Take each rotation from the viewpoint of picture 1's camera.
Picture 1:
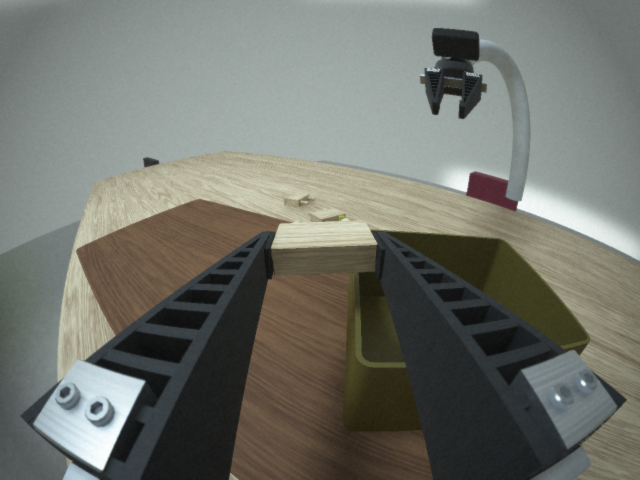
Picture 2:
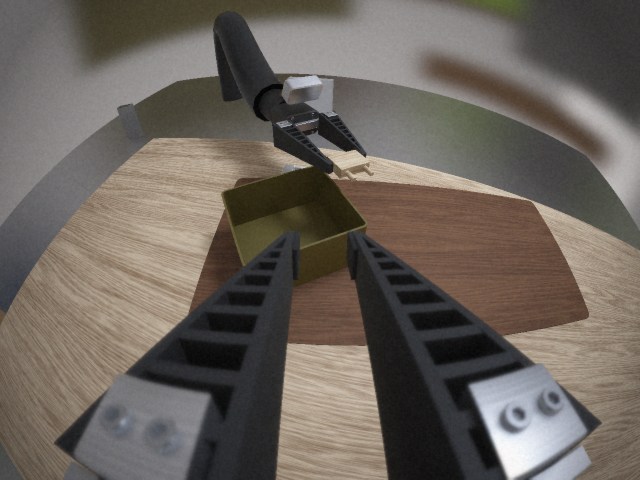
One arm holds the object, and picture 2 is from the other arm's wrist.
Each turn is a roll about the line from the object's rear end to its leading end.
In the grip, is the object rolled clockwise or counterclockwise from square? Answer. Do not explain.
counterclockwise
